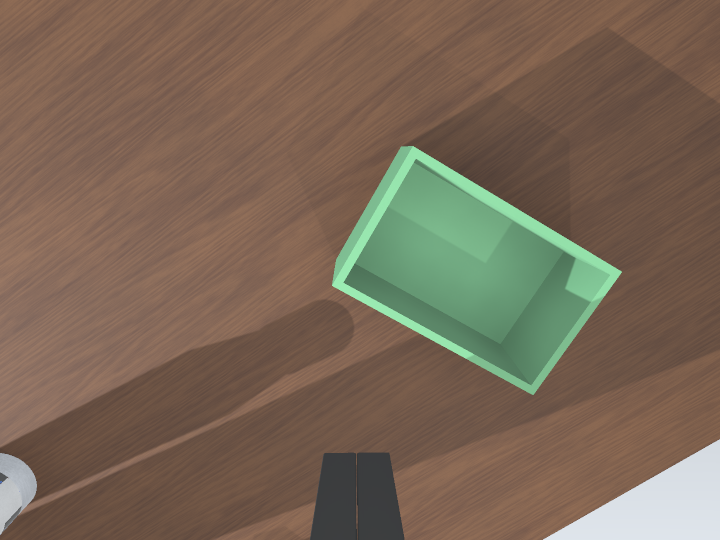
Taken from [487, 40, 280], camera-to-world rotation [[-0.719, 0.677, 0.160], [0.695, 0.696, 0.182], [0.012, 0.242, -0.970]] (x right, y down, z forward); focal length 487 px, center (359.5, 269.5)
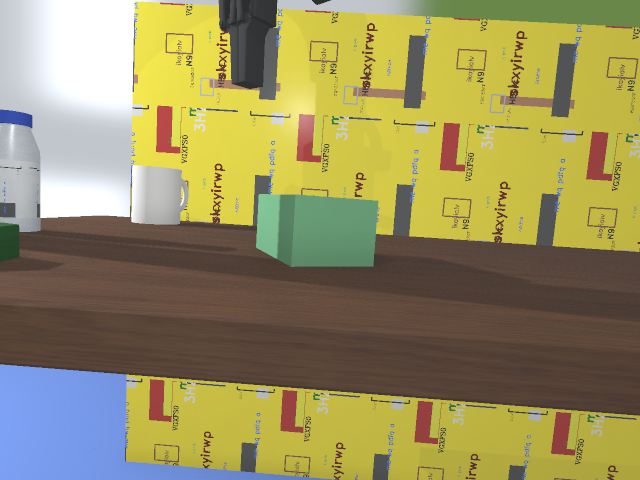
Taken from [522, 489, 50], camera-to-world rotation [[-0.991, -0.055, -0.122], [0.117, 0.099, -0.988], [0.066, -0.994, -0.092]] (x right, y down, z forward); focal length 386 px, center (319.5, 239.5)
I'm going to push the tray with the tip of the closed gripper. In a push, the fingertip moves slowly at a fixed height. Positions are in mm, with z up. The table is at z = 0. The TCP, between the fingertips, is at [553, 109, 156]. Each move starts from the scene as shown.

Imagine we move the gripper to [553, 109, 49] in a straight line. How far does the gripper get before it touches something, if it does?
All the way

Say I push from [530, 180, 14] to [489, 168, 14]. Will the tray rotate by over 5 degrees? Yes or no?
Yes

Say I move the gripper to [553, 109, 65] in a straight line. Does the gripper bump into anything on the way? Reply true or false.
false

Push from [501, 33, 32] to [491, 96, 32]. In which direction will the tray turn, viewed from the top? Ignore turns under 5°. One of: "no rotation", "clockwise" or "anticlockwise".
no rotation

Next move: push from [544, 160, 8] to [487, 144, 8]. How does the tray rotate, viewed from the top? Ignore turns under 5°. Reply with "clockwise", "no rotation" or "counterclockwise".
counterclockwise
